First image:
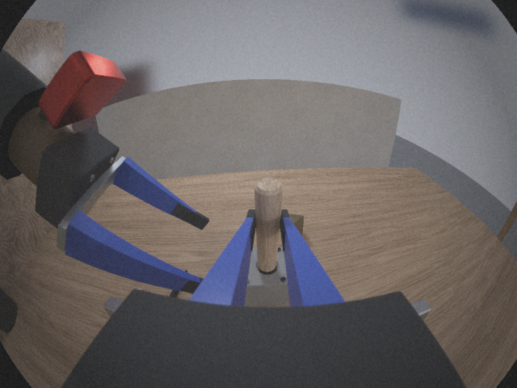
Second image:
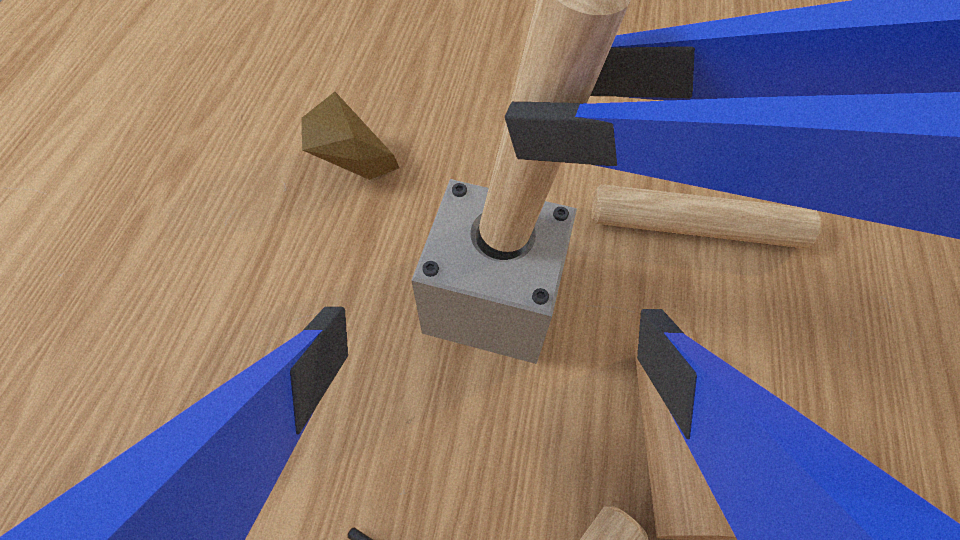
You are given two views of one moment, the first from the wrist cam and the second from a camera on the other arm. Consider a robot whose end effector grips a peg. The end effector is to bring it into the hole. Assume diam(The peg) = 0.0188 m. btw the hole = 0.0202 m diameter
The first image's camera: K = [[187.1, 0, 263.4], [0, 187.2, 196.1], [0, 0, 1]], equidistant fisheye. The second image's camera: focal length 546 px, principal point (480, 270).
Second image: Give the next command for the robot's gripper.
Swing the peg's top 6.9 degrees to the left, pivoting on its tip. Shift the peg 0.5 mm further from the camera. Then guide it straight in.
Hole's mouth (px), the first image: (267, 265)
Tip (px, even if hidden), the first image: (266, 264)
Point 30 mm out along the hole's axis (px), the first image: (267, 246)
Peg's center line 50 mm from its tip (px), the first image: (267, 234)
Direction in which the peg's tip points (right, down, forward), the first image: [0.00, 0.77, 0.64]
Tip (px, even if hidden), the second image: (504, 231)
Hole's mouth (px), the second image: (503, 233)
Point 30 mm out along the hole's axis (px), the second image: (508, 183)
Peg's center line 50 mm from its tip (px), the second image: (534, 142)
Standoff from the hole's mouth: 2.1 mm
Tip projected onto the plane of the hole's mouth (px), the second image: (503, 235)
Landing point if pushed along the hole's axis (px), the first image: (266, 265)

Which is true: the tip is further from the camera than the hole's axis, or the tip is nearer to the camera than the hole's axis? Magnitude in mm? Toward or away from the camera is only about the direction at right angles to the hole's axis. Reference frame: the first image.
Nearer, 0.4 mm

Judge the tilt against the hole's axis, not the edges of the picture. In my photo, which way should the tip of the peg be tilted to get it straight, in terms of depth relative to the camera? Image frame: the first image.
Toward the camera
